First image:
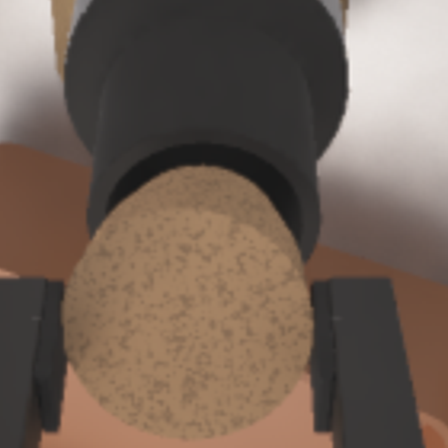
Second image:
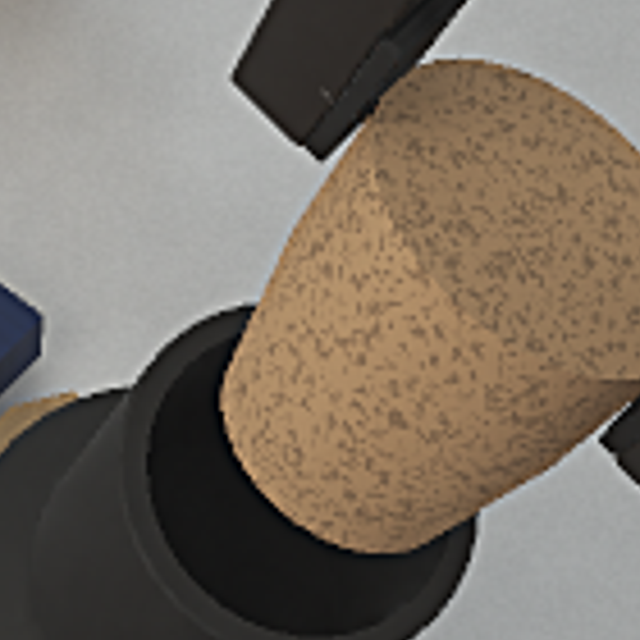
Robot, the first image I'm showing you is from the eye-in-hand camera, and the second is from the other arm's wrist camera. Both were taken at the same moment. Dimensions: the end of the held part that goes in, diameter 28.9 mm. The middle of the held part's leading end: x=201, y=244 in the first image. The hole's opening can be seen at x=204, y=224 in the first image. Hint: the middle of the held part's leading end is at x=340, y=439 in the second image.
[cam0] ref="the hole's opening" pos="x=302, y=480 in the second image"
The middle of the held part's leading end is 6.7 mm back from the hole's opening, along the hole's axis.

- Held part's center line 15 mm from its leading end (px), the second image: x=438, y=331
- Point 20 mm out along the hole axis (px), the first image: x=202, y=316

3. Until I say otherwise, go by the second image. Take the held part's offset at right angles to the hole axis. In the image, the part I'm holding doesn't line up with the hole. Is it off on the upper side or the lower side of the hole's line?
upper

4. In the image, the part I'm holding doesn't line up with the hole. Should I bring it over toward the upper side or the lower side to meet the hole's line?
lower
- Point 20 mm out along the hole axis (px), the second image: x=393, y=394
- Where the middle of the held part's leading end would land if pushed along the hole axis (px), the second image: x=312, y=466

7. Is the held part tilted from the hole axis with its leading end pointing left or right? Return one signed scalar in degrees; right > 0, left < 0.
-11

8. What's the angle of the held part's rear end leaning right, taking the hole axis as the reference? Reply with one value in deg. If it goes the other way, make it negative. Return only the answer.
11
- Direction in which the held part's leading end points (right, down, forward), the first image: [0.04, -0.38, 0.92]
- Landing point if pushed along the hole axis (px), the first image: x=202, y=215

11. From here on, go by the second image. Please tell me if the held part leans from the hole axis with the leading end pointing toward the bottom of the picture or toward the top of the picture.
Down

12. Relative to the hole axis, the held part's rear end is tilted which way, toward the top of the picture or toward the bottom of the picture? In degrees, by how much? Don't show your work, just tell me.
15 degrees up
